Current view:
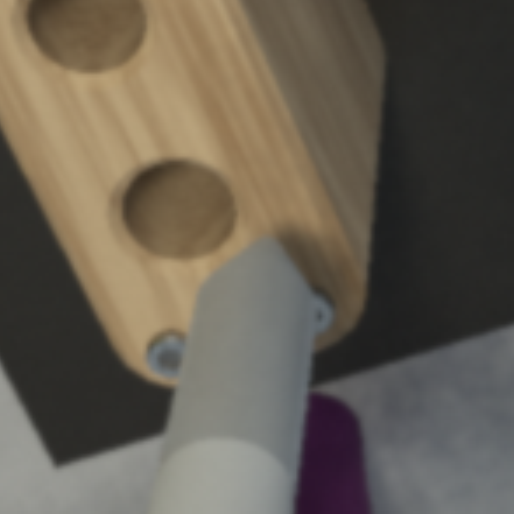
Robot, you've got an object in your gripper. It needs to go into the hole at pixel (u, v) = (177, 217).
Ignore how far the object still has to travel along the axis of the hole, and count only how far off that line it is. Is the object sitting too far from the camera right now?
No
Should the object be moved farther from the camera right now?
Yes
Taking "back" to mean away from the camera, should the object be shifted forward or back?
back
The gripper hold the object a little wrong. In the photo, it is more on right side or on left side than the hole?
Right side
